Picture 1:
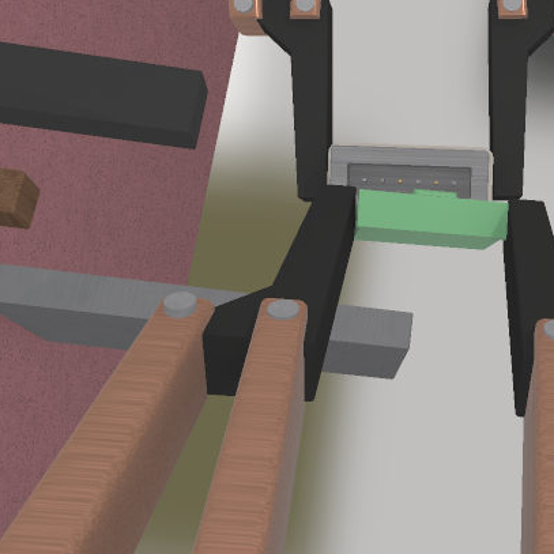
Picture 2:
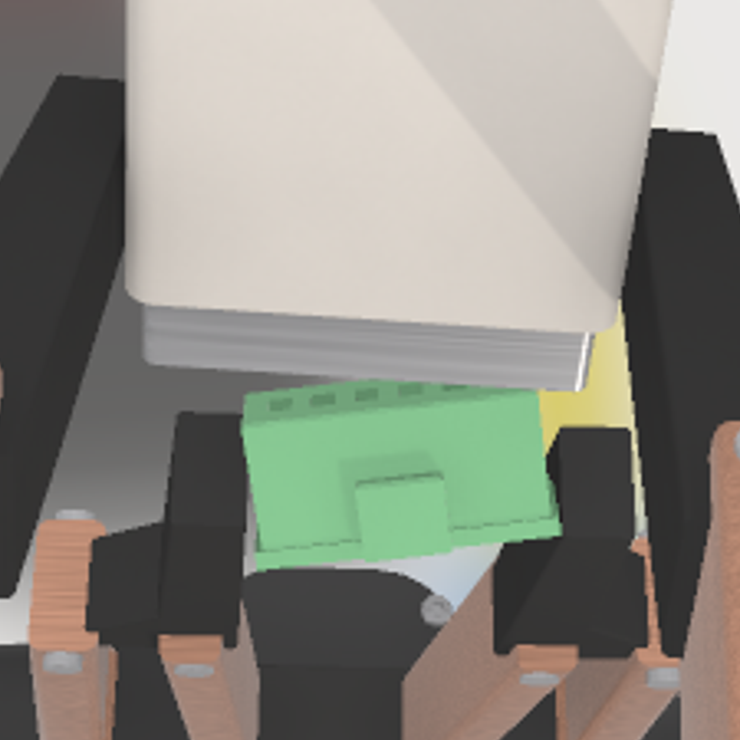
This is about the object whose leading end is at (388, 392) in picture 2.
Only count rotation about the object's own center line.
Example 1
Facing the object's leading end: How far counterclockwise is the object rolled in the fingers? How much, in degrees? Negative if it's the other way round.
-2.0

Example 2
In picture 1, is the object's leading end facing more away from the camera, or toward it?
away

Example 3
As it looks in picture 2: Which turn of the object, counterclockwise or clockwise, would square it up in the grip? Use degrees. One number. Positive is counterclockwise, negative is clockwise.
+2.0

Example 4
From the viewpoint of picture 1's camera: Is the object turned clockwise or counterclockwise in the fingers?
counterclockwise

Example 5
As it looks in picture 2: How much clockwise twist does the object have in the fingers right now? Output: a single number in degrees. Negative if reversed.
+2.0
